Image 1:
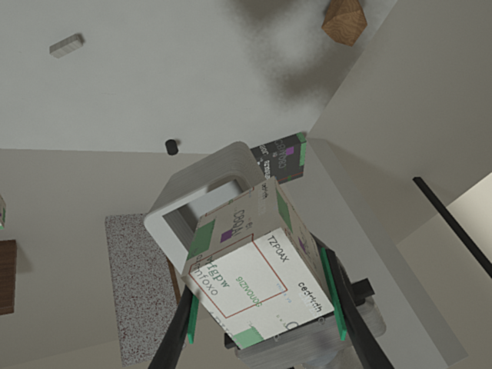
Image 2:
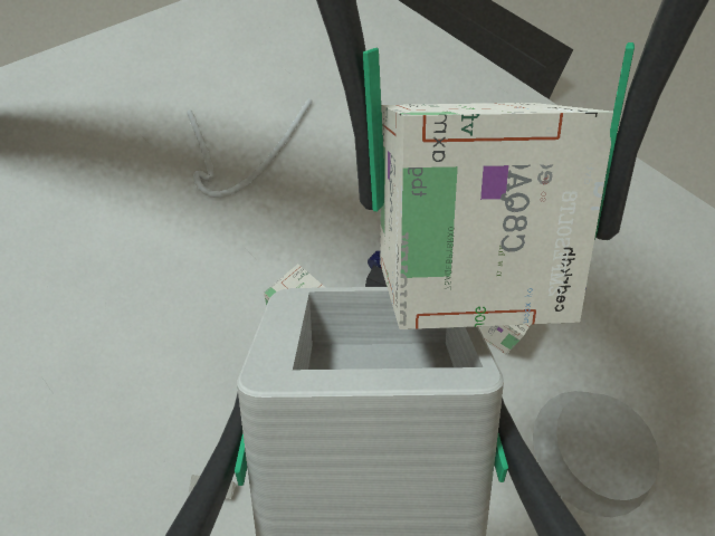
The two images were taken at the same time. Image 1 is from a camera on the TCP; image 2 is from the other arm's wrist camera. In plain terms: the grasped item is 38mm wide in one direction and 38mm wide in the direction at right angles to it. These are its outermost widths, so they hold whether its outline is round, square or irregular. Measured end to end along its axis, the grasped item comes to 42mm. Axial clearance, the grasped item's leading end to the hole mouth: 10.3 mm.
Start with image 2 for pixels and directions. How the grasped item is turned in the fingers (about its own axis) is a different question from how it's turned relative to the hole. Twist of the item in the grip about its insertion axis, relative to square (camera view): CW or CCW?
CCW
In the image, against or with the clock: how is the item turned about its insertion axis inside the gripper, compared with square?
against the clock
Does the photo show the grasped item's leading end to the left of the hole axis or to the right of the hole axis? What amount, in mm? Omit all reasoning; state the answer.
Right, 20 mm
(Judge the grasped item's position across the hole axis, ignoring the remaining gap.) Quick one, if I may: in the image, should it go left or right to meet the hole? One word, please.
left
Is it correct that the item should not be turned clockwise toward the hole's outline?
No
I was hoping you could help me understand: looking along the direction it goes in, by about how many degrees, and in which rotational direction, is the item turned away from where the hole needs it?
3° counterclockwise
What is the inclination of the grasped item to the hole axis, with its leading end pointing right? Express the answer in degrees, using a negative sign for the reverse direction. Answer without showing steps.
0
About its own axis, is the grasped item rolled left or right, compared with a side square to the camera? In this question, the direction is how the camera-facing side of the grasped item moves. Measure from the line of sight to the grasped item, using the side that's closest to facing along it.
Right
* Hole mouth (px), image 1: (219, 231)
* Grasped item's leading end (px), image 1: (258, 229)
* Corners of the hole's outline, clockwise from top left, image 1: (161, 215), (235, 178), (276, 246), (205, 276)
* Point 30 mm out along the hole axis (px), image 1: (212, 269)
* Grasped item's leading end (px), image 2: (465, 289)
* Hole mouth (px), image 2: (382, 323)
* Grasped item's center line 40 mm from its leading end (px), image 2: (478, 117)
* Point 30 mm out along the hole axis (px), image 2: (383, 209)
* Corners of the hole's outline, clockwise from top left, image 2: (309, 291), (448, 289), (483, 367), (292, 370)
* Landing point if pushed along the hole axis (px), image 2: (463, 326)
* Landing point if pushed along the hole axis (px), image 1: (258, 218)
